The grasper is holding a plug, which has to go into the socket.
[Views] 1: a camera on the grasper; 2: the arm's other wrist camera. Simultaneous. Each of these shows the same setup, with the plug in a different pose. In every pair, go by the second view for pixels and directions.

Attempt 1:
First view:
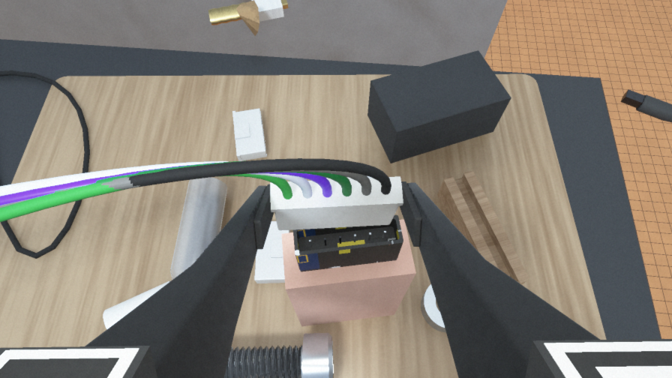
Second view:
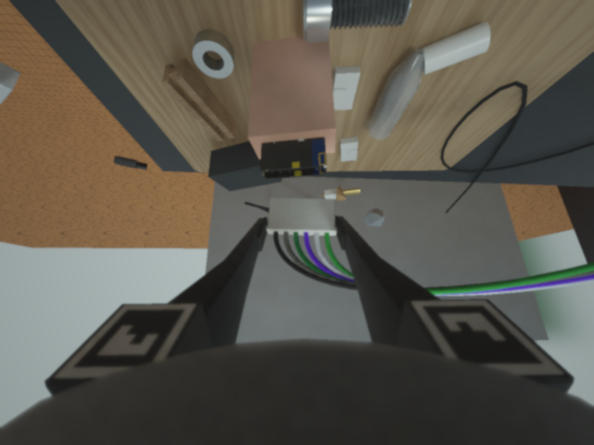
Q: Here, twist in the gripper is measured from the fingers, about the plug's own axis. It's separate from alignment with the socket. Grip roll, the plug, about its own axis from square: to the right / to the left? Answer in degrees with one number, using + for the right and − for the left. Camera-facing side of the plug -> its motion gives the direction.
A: -3
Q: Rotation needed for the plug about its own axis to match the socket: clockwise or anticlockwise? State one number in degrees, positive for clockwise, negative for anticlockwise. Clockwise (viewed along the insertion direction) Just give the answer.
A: -3
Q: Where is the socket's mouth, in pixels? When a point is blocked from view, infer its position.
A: (294, 172)

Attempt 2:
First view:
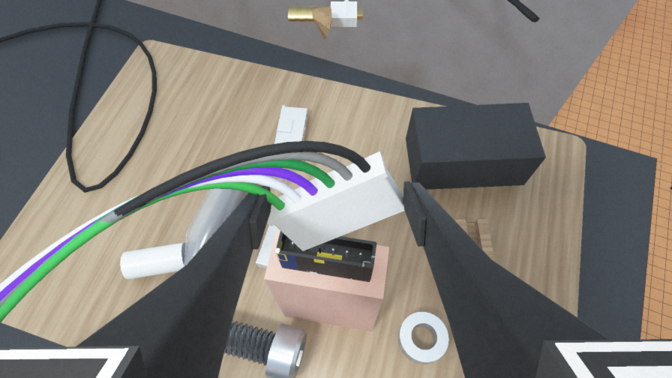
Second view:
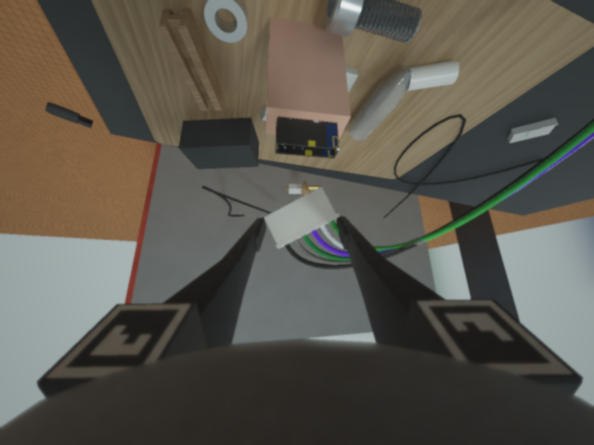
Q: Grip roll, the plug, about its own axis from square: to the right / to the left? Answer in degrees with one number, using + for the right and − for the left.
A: -6
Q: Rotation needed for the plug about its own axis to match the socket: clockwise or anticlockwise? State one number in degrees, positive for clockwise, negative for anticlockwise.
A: 20
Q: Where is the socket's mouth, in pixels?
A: (307, 151)

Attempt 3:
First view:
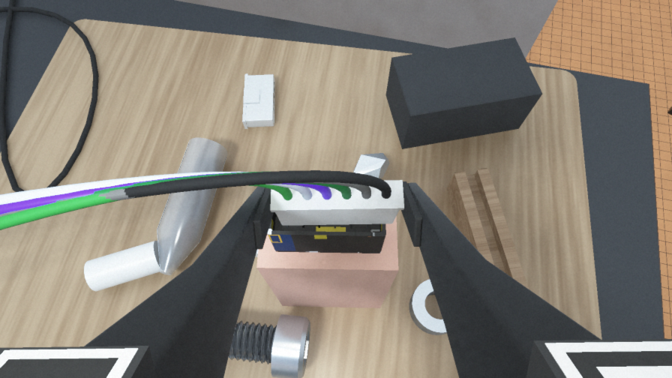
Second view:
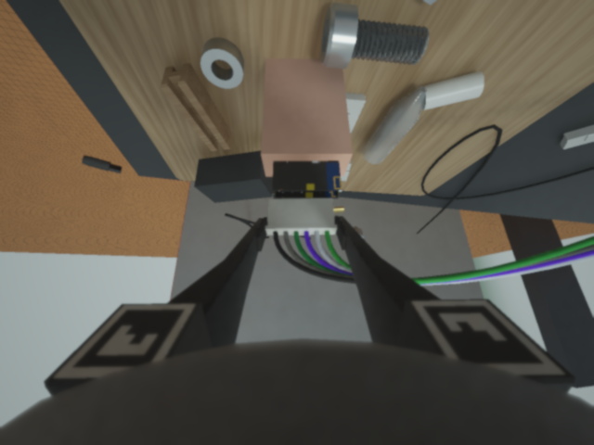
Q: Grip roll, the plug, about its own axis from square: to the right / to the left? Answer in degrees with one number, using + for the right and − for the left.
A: 0
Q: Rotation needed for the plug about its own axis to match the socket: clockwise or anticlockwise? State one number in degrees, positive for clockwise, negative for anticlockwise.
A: 2
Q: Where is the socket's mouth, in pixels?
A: (306, 194)

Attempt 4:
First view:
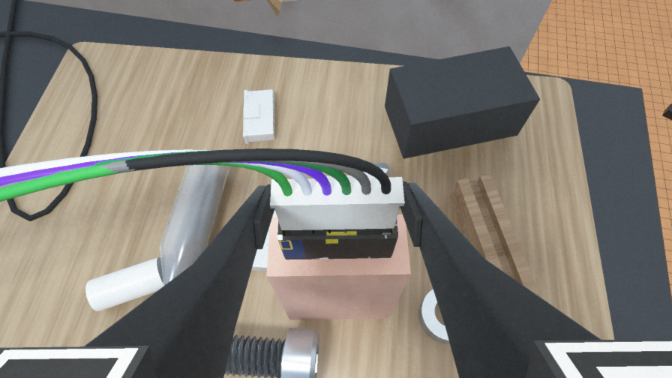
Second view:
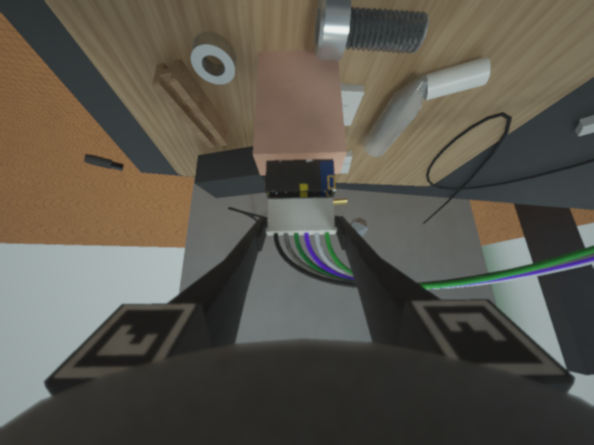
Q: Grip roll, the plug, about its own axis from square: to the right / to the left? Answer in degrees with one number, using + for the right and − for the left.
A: 0
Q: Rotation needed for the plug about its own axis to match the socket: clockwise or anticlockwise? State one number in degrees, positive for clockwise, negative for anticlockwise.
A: 0
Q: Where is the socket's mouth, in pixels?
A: (300, 194)
